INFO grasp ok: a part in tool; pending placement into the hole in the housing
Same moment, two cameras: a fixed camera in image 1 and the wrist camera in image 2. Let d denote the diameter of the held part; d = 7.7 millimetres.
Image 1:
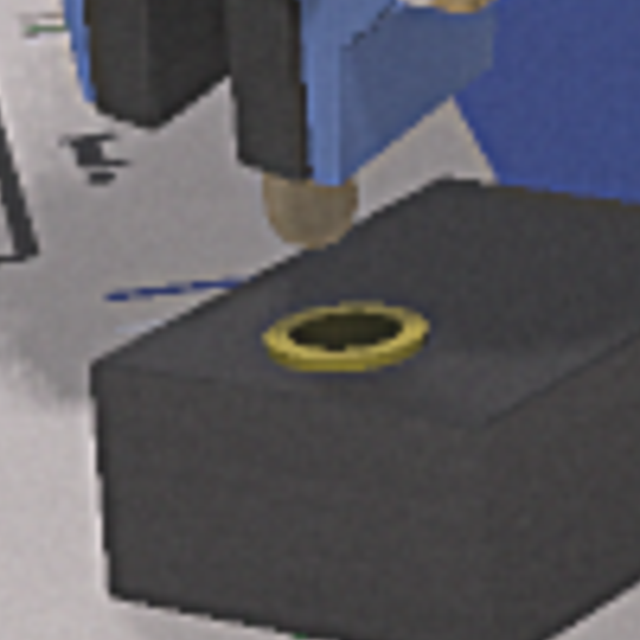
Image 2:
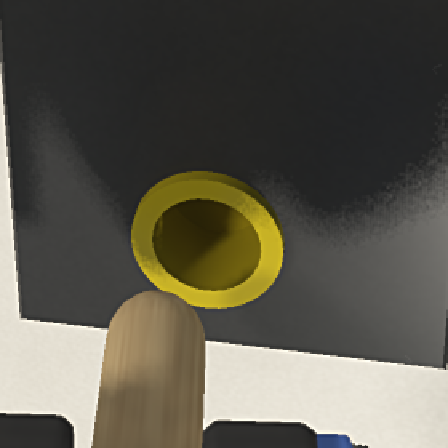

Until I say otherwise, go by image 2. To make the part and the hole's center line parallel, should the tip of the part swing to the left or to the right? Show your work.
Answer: Tip at (159, 302)
10 mm back along its center line: (149, 422)
If it were straight, that would be at (132, 404)
The difference has a component of 20.1 px to the right
At about 14.27 px/mm, that's 20.1 / 14.27 = 1.4 mm
Its back end leans asin(1.4 / 10) = 8° that way, so its tip points to the left
Final answer: right
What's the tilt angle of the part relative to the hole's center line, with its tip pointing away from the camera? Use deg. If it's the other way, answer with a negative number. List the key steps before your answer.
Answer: Tip at (159, 302)
10 mm back along its center line: (149, 422)
If it were straight, that would be at (132, 404)
The difference has a component of 15.3 px further from the camera
At about 10.75 px/mm, that's 15.3 / 10.75 = 1.4 mm
Its back end leans asin(1.4 / 10) = 8° that way, so its tip points nearer to the camera
Final answer: -8
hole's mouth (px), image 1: (345, 331)
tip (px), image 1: (313, 241)
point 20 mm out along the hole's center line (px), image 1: (331, 98)
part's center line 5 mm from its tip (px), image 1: (309, 188)
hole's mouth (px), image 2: (206, 245)
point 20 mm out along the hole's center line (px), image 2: (164, 442)
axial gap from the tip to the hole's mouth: 7.4 mm
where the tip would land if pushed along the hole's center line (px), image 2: (175, 241)
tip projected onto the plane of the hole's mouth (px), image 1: (319, 326)
